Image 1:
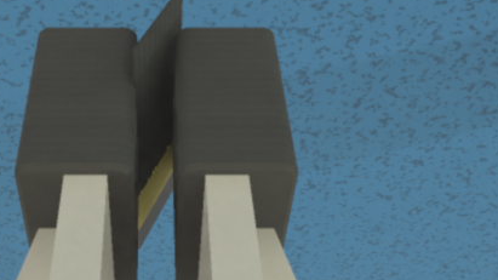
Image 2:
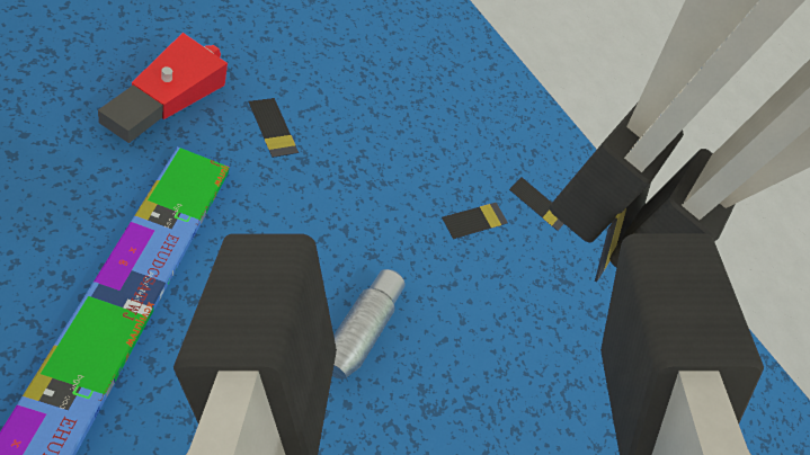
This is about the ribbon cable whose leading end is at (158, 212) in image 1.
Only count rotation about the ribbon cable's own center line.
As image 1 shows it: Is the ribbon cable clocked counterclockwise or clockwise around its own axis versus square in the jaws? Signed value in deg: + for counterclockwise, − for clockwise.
-24
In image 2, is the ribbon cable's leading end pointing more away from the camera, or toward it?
Toward
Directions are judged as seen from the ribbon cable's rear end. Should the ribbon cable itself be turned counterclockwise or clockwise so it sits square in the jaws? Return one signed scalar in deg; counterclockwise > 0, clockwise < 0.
+24
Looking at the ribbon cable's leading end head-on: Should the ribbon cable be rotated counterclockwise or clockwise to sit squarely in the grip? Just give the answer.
Clockwise
